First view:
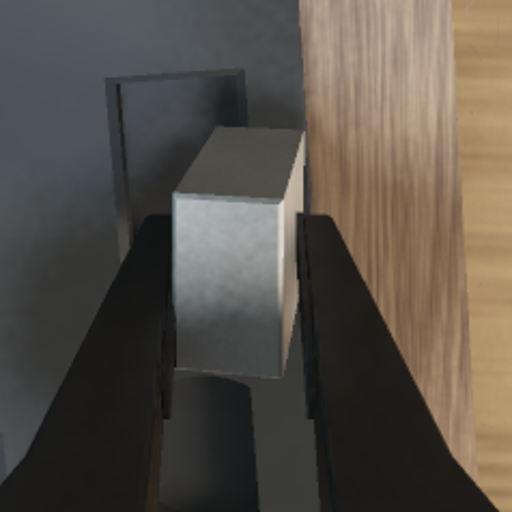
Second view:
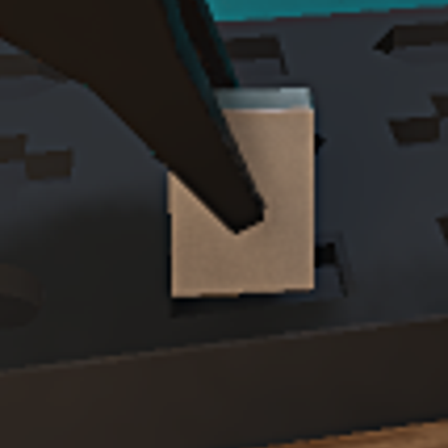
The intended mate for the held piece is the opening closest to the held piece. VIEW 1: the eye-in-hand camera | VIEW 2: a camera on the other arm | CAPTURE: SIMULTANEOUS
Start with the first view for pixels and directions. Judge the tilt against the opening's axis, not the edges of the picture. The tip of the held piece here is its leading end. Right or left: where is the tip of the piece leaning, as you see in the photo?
right

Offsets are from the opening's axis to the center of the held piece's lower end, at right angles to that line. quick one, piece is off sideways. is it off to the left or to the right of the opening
to the right

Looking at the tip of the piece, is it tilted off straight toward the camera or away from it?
Away

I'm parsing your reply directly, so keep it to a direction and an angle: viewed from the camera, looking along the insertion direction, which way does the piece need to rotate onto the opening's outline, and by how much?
counterclockwise 4.2°

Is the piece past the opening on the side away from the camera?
Yes

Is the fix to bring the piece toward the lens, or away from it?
Toward the lens, 2 mm.
